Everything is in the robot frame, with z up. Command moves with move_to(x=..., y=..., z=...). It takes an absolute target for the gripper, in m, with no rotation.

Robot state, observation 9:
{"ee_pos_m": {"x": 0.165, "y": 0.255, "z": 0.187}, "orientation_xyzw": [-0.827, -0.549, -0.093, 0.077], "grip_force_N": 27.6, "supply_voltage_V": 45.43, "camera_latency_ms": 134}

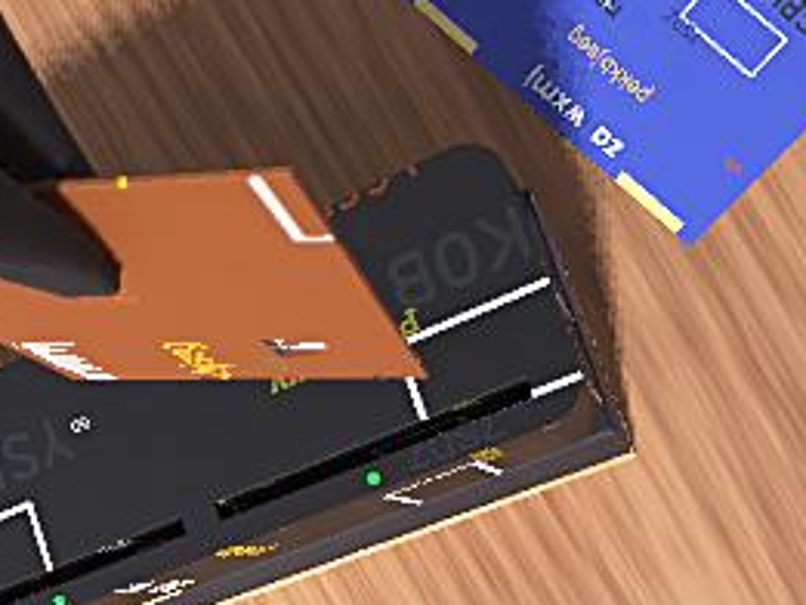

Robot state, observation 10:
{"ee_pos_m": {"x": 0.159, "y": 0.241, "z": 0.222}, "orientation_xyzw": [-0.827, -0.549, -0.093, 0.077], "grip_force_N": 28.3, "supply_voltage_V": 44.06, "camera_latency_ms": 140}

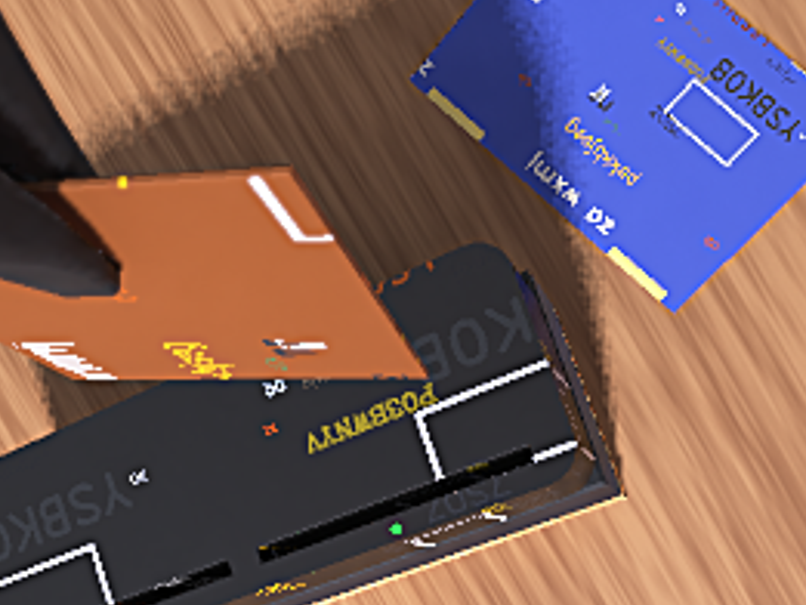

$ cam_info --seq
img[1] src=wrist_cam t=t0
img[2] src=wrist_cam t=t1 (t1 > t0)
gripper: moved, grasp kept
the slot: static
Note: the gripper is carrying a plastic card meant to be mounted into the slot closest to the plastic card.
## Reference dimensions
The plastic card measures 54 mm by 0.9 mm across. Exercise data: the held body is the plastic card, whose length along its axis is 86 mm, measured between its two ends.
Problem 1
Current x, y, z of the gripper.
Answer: {"x": 0.159, "y": 0.241, "z": 0.222}
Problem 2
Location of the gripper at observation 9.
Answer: {"x": 0.165, "y": 0.255, "z": 0.187}
